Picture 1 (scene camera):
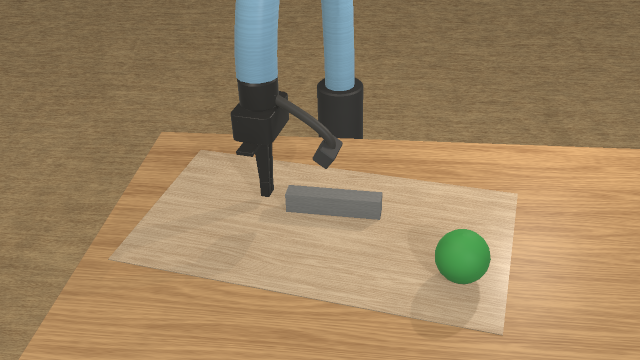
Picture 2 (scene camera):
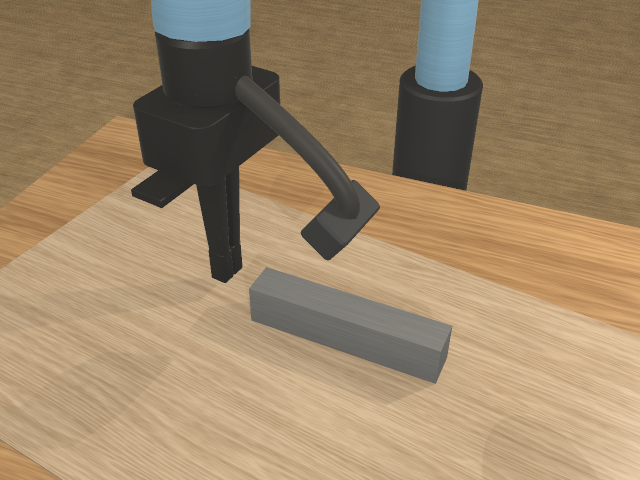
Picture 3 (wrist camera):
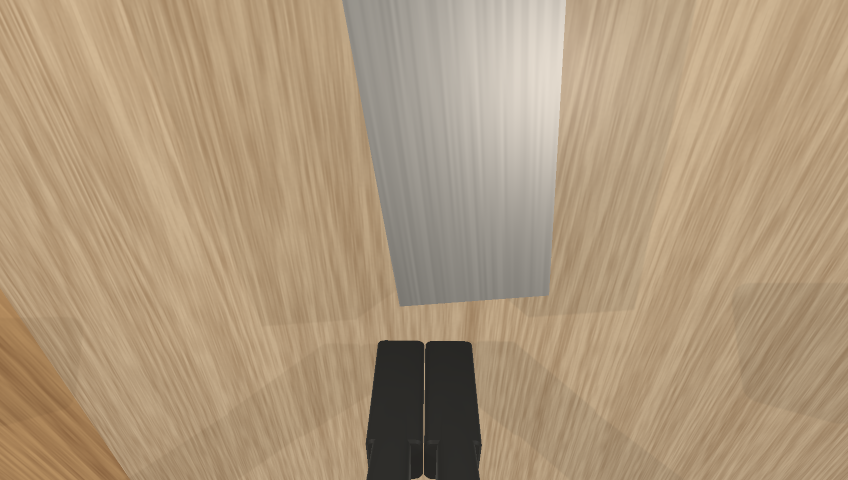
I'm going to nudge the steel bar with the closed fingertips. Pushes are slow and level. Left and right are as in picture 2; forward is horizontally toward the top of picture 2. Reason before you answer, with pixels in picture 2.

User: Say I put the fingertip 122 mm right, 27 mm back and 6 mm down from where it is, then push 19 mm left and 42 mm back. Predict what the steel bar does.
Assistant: Center of mass: [347, 322]
Path: [390, 303] to [367, 346]
Looking along the push, its line passes 18 mm left of the center of mass.
Pushing on the left turns it clockwise.
Answer: It slides, and turns clockwise by about 25° (seen from above).
